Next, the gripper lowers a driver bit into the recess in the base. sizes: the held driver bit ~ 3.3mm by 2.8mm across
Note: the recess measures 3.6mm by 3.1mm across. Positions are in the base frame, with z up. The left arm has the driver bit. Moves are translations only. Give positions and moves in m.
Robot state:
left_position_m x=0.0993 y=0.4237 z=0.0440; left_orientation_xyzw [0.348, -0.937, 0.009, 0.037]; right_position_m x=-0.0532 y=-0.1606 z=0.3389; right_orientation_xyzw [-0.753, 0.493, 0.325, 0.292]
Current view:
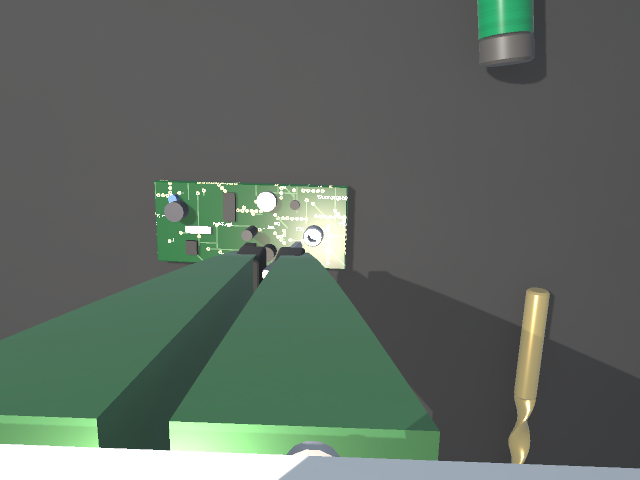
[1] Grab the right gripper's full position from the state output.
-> x=-0.0532 y=-0.1606 z=0.3389

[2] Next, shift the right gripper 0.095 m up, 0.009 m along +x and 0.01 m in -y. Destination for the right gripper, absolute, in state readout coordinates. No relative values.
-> x=-0.0442 y=-0.1706 z=0.4339
